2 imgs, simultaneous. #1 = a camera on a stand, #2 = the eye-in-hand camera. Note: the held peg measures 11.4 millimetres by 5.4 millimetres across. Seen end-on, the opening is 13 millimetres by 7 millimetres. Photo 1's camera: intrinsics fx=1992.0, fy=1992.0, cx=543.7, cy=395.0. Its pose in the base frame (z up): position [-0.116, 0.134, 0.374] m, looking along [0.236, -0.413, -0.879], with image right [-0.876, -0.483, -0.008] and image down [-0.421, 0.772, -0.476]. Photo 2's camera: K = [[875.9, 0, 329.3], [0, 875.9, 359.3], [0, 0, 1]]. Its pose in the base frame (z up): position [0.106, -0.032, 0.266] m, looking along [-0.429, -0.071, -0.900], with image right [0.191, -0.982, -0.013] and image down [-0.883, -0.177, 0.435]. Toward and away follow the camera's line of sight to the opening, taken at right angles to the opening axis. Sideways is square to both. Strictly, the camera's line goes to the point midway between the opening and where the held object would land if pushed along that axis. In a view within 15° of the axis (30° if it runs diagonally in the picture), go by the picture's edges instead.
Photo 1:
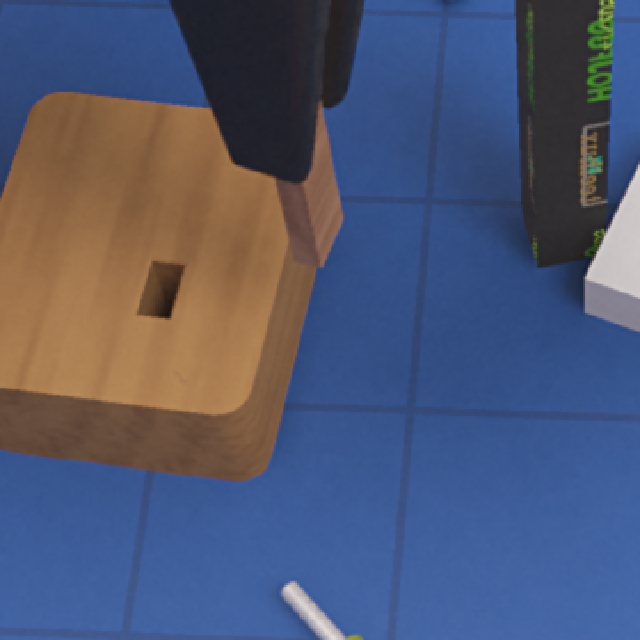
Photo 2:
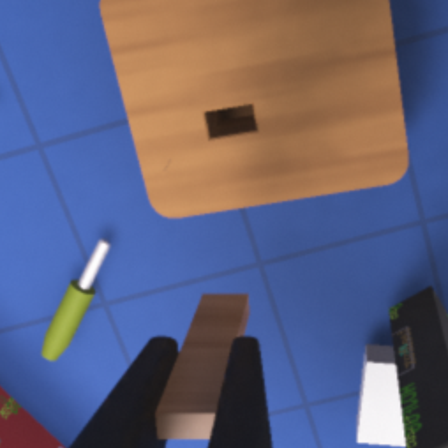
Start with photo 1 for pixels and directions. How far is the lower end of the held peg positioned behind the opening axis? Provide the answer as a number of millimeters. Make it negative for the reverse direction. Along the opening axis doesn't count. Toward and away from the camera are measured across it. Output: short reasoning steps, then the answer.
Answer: Photo 1: leading end at (318, 240), opening at (160, 288)
Photo 2: leading end at (226, 303), opening at (230, 121)
Let g be the gap along the axis, d the offset away from photo 1's camera, and s the offset to the right in photo 1
s ≈ 31.8 mm
In photo 1 it looks -0.4 mm out along the axis: 0.55 g + 0.83 d - 0.06 s = -0.4
In photo 2 it looks 37.9 mm out along the axis: 0.22 g - 0.91 d + 0.36 s = 37.9
Solving: g = 34.1 mm, d = -20.8 mm
Answer: -20.8
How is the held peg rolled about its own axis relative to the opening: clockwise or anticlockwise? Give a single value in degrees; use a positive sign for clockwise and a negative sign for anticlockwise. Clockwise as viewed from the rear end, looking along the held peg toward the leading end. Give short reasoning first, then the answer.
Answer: Across its leading end, its midline runs from (305, 236) to (332, 243)
Matched to the opening, that would run from (304, 238) to (333, 241)
So it's rolled about 9° clockwise
Answer: 9
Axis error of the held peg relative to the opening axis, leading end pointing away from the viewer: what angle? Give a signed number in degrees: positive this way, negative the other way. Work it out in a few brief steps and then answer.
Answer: Leading end at (318, 240)
10 mm back along its center line: (312, 209)
If it were straight, that would be at (313, 210)
The difference has a component of 0.5 px away from the viewer
At about 4.62 px/mm, that's 0.5 / 4.62 = 0.1 mm
Its rear end leans asin(0.1 / 10) = 1° that way, so its leading end points toward the viewer
Answer: -1
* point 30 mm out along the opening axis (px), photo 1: (132, 205)
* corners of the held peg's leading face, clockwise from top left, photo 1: (316, 212), (343, 219), (321, 268), (294, 261)
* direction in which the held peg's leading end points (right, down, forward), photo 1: [0.02, 0.48, 0.88]
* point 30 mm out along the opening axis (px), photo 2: (216, 146)
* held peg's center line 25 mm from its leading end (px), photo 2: (213, 344)
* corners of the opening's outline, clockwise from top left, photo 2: (203, 112), (252, 104), (257, 130), (209, 138)
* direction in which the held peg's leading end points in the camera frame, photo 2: [0.01, -0.42, 0.91]
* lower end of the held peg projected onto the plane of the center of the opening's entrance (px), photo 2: (240, 258)
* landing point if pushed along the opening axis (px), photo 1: (337, 333)
